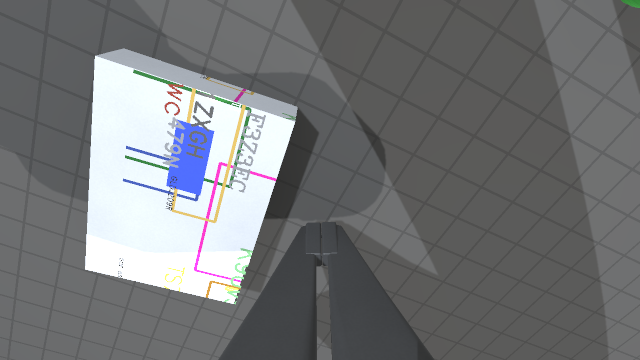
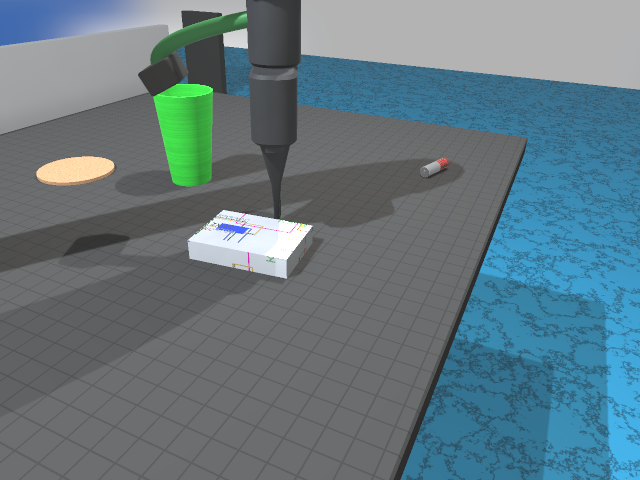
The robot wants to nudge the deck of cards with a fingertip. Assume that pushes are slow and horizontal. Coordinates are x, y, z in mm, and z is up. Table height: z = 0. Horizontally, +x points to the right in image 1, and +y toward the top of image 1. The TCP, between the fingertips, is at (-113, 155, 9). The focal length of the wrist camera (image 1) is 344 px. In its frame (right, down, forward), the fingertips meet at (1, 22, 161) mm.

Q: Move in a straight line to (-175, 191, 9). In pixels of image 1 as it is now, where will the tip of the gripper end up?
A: (173, 158)

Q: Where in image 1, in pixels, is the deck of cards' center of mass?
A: (186, 191)

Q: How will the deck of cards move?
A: It slides, and turns counterclockwise by about 25° (seen from above).
